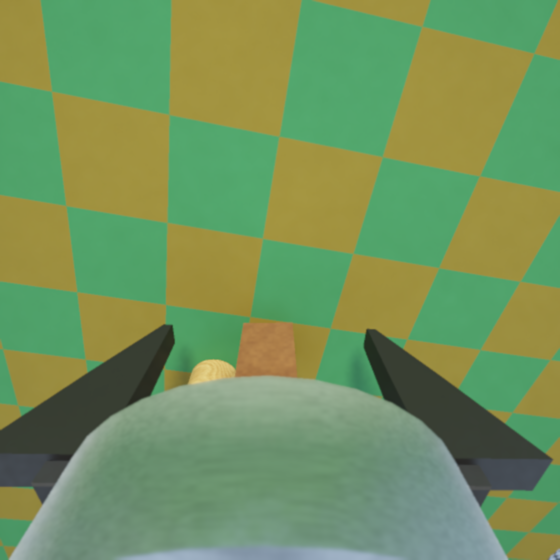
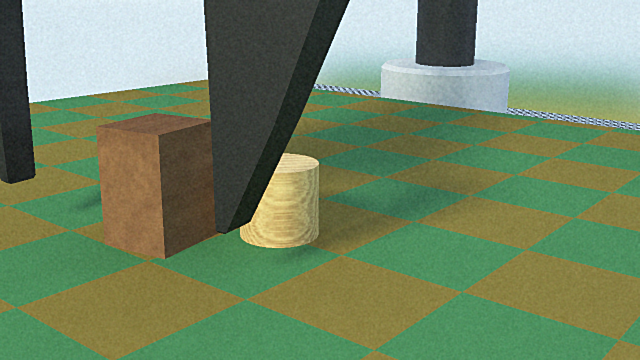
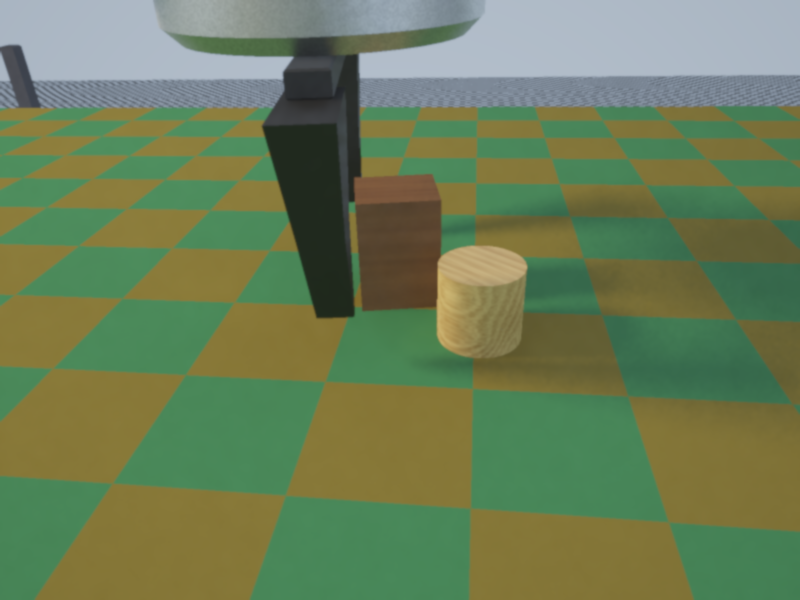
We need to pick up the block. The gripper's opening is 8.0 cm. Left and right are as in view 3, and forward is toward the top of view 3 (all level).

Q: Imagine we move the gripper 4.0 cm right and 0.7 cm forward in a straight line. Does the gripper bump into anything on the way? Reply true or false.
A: true
